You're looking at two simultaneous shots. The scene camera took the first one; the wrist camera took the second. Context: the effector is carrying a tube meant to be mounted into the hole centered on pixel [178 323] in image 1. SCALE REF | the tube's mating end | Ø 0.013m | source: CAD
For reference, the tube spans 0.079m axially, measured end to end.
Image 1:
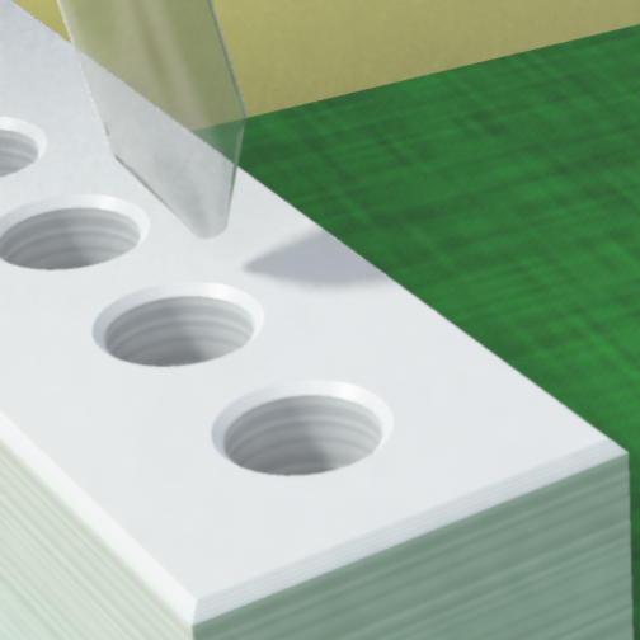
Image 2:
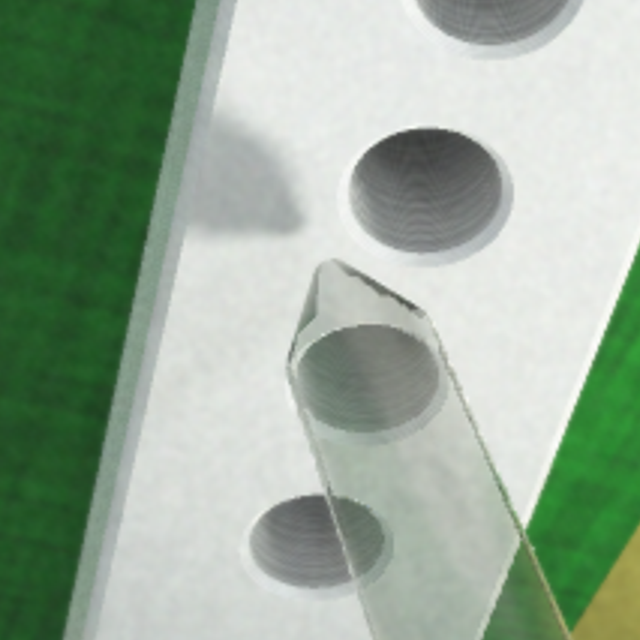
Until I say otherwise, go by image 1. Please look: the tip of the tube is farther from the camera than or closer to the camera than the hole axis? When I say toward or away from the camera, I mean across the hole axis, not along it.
Farther

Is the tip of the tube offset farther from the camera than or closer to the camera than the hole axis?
Farther

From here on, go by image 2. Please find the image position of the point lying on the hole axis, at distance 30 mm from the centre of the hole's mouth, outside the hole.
(447, 427)

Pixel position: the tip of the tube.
(331, 273)

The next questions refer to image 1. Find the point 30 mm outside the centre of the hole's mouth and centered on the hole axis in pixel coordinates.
(141, 22)

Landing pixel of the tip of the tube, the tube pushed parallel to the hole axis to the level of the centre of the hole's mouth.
(215, 274)

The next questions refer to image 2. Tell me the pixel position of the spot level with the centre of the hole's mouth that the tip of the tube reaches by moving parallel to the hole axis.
(330, 239)

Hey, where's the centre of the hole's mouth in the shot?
(426, 198)

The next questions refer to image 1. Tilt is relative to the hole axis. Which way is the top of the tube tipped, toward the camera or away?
toward

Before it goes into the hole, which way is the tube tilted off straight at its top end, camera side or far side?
Camera side

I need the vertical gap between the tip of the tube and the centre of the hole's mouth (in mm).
5

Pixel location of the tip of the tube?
(210, 227)

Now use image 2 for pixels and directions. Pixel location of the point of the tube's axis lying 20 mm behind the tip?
(388, 423)

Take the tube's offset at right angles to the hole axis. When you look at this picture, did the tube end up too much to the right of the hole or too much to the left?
left

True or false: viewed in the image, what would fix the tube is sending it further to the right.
True
